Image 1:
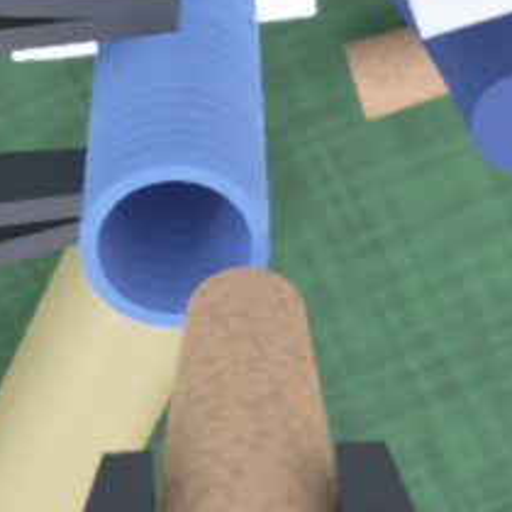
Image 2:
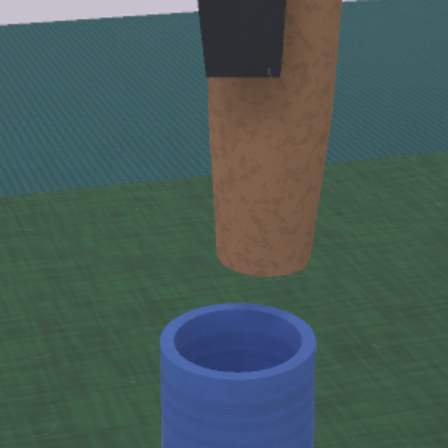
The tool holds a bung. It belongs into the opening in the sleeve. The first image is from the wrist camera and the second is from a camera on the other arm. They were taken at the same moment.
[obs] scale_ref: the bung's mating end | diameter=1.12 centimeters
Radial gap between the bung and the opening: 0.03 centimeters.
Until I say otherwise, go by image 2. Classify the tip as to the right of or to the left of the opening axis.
Right
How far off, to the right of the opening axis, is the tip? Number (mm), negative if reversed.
+2.4
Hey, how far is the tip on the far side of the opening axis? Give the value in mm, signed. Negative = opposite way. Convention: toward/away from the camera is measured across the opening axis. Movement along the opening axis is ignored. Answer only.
+5.0
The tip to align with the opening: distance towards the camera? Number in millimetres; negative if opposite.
+5.0
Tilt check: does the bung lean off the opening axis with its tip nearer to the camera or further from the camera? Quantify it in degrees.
Further, 1°
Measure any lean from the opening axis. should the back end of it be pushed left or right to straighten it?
left
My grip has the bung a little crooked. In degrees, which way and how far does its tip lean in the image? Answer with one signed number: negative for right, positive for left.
2°
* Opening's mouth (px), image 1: (174, 248)
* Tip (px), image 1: (245, 316)
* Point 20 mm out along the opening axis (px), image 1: (172, 413)
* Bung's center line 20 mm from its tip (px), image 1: (247, 505)
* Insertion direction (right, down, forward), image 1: [-0.02, -0.38, 0.93]
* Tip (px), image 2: (263, 254)
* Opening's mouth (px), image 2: (237, 339)
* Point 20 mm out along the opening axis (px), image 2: (237, 136)
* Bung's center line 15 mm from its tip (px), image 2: (270, 105)
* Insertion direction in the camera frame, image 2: [0.00, 0.94, 0.35]
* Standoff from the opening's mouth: 6.2 mm
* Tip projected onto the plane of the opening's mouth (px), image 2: (263, 313)
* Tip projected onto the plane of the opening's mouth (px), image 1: (243, 269)
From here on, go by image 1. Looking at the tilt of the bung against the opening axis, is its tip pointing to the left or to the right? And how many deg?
Right, 1°
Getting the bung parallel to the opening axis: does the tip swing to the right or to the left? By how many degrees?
Left, 1°
